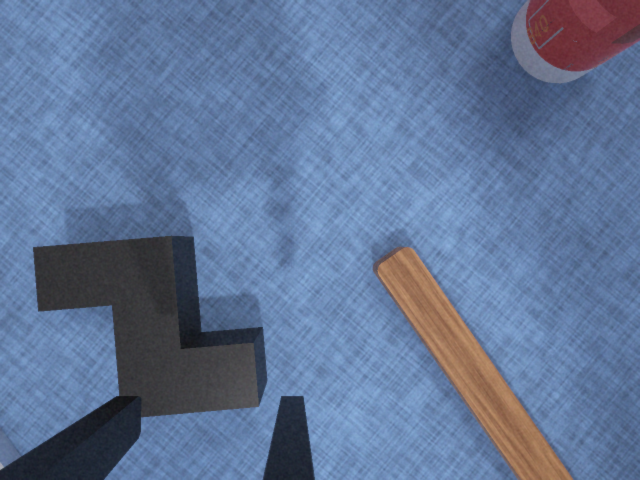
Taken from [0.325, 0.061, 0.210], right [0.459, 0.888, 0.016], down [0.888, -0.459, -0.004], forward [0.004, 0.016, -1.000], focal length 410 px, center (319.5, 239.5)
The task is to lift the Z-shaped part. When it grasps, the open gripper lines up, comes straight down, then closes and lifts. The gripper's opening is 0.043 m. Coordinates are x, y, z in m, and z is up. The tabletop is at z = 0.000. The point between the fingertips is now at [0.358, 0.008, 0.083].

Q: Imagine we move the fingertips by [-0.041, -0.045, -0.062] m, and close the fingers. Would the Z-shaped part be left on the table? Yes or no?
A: Yes
